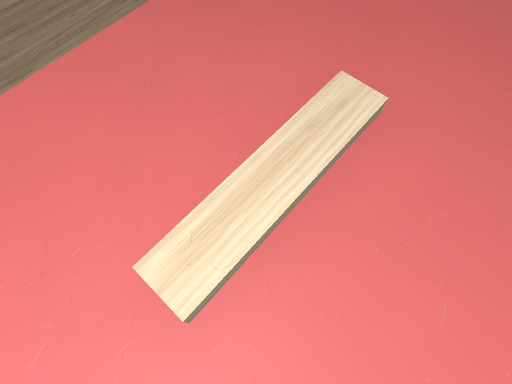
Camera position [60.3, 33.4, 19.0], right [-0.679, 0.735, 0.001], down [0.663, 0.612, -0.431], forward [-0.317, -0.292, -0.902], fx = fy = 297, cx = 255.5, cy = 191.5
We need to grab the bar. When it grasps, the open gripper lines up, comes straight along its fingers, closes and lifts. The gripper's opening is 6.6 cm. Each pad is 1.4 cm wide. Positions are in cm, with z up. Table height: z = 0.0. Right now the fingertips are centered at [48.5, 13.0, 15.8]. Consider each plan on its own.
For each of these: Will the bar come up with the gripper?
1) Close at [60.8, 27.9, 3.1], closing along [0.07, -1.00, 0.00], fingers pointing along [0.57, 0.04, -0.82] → No.
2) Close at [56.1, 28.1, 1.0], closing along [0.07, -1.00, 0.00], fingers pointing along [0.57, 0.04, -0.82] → Yes.
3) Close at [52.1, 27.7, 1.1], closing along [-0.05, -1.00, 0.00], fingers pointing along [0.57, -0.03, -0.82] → Yes.
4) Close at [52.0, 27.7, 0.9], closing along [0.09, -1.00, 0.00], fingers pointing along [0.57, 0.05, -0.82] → Yes.
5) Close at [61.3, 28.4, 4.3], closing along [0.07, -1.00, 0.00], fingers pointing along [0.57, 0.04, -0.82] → No.
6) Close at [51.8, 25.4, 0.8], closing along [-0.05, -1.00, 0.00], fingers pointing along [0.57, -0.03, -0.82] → No.
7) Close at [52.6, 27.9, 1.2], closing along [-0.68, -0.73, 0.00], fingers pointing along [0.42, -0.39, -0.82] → No.
